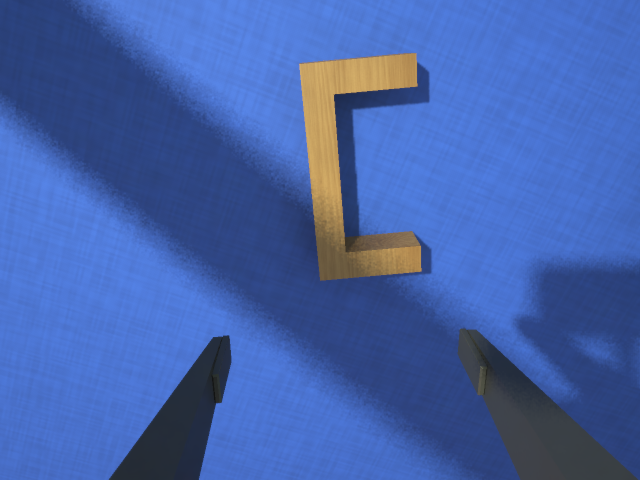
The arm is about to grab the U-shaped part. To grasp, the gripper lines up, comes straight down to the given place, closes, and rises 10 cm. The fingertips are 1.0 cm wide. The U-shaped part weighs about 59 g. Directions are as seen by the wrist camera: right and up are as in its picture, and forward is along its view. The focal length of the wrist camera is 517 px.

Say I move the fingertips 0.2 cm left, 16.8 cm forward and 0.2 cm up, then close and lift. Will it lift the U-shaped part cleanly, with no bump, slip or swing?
No.

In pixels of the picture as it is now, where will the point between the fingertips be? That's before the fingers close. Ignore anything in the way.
[328, 288]

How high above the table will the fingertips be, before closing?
1.1 cm

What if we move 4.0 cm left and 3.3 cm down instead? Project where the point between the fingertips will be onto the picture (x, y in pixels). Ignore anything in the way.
[222, 444]

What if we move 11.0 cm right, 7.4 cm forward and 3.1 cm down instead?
[571, 378]
